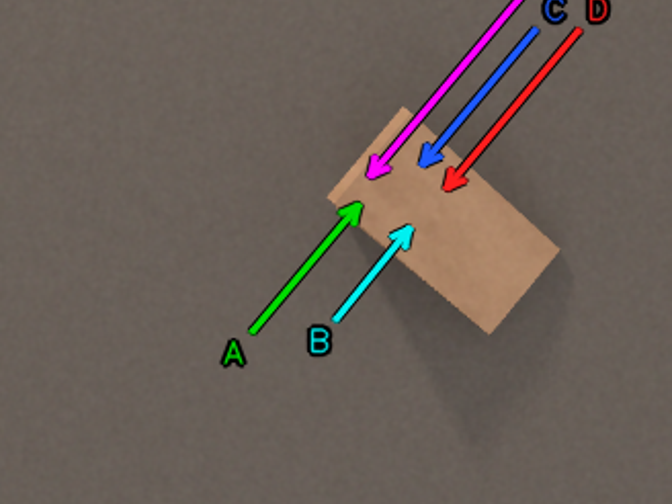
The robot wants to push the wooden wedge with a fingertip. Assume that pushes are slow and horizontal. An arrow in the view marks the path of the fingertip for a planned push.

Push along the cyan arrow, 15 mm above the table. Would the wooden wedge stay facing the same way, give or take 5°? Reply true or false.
true
